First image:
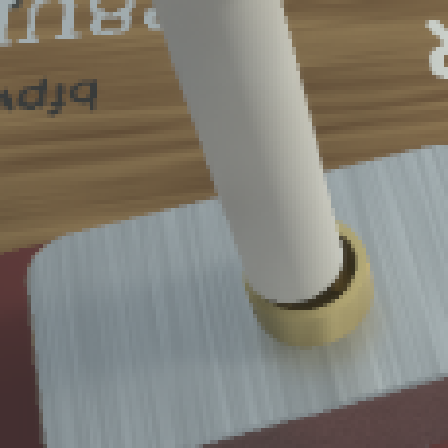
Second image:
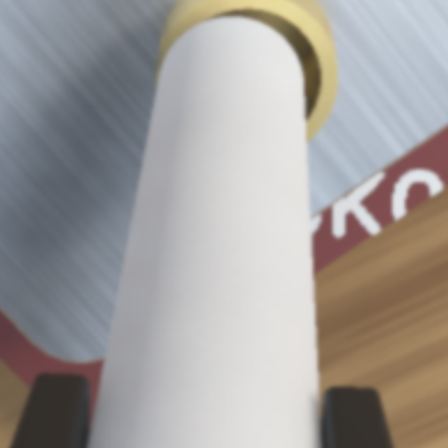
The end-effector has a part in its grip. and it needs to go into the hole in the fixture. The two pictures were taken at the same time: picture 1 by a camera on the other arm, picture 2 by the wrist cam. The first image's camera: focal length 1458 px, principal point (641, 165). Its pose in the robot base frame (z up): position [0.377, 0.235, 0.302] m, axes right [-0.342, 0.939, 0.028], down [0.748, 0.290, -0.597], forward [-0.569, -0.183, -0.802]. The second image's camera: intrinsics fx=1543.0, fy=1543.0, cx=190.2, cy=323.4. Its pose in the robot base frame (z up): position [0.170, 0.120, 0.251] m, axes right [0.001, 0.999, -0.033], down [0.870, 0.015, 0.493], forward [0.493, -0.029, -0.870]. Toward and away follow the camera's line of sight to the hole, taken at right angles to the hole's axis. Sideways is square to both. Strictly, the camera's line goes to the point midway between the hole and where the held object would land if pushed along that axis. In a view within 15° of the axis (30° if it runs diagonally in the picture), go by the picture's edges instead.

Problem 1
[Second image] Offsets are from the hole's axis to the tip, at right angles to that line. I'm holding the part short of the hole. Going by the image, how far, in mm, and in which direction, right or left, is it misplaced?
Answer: 2 mm, left
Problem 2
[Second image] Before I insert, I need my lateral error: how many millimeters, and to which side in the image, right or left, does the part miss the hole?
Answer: 2 mm, left
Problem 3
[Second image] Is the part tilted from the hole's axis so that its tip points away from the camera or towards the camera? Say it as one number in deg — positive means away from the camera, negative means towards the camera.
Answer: 1
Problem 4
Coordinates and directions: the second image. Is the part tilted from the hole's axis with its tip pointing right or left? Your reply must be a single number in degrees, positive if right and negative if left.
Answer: 1
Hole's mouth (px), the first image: (305, 267)
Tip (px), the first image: (294, 261)
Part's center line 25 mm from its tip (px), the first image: (272, 186)
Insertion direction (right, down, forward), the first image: [-0.03, 0.60, 0.80]
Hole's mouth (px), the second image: (247, 80)
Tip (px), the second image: (231, 87)
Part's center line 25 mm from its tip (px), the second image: (226, 156)
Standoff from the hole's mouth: 2 mm
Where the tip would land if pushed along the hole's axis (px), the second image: (231, 82)
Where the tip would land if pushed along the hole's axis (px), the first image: (295, 265)
